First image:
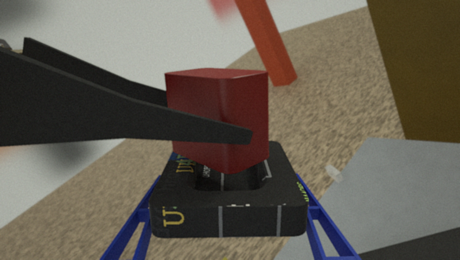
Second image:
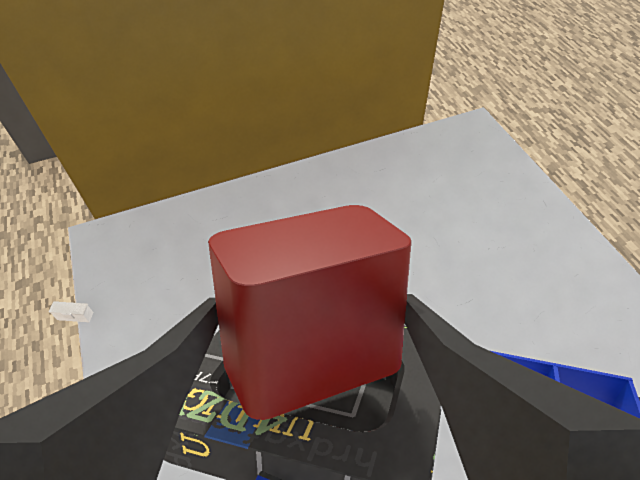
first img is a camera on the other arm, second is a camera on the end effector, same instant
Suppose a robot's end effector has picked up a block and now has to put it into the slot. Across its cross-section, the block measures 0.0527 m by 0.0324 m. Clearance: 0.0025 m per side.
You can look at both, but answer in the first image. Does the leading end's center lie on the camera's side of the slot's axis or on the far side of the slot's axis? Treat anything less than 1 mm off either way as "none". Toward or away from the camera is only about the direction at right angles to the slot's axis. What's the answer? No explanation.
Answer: Camera's side

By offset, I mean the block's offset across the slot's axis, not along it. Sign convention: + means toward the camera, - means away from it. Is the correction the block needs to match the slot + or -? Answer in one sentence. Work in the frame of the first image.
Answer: The correction is -.

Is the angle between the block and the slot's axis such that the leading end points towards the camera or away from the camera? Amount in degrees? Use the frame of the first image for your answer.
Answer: 0 deg

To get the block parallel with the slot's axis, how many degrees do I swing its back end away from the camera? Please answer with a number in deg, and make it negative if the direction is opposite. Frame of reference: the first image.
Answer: 0

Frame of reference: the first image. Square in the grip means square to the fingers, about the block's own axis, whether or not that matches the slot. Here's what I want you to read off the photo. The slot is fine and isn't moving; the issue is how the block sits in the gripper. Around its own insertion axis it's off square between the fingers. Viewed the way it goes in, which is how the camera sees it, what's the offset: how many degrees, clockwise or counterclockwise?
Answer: 24 degrees counterclockwise

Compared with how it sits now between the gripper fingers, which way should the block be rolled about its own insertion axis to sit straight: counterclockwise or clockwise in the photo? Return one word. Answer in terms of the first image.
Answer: clockwise

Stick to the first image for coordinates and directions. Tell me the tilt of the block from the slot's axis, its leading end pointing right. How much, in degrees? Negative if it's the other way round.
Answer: +2

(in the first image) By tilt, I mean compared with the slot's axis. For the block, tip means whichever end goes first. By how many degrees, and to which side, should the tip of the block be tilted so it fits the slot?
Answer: 2° to the left

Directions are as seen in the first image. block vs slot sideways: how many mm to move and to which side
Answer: 4.6 mm, right

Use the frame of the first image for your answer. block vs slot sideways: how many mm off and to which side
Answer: 4.6 mm, left

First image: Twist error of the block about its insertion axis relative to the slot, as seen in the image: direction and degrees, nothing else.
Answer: counterclockwise 43°
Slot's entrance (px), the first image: (226, 164)
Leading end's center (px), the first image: (218, 153)
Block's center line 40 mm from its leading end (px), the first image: (214, 82)
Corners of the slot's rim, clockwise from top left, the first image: (199, 147), (254, 146), (265, 188), (188, 189)
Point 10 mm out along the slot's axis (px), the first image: (226, 148)
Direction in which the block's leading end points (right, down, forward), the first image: [0.05, 0.95, 0.30]
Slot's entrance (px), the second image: (309, 371)
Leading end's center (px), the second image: (312, 362)
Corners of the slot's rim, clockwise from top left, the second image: (254, 326), (402, 355), (381, 432), (206, 390)
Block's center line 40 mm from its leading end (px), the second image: (309, 255)
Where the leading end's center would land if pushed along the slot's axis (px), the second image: (312, 382)
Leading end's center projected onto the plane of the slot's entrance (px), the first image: (218, 166)
